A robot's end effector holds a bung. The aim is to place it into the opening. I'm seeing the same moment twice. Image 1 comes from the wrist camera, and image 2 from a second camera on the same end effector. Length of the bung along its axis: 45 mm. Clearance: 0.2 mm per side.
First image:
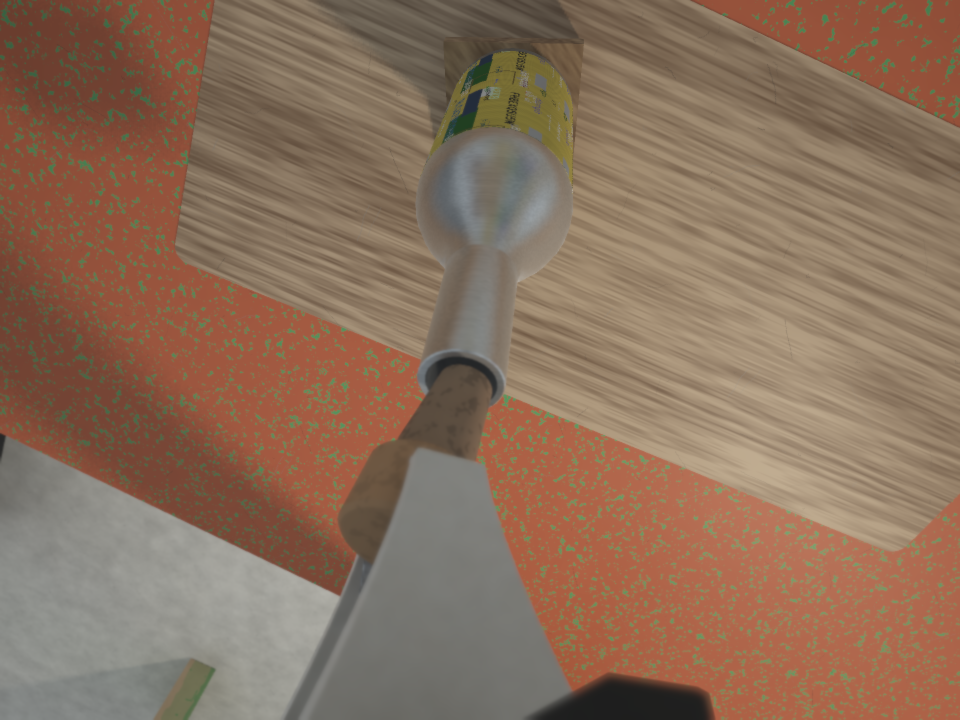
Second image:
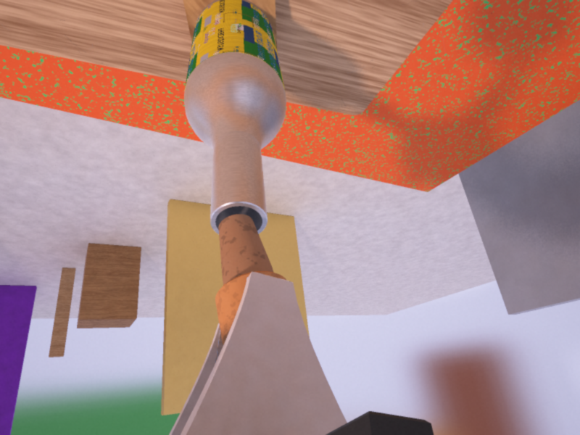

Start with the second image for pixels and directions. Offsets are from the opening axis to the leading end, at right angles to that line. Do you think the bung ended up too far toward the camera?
No

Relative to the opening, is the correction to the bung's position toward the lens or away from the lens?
Toward the lens

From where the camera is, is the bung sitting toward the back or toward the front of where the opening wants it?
back

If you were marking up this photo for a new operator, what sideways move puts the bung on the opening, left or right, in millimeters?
Right, 1.1 mm

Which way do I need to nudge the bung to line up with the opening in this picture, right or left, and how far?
Right, 1.1 mm

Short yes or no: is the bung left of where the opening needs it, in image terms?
Yes

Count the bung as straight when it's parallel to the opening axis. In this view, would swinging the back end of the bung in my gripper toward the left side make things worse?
No

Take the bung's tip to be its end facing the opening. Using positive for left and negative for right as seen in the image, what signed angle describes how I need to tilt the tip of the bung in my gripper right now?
-10°

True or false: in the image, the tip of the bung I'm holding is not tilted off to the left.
False

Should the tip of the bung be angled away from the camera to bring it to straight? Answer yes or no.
yes
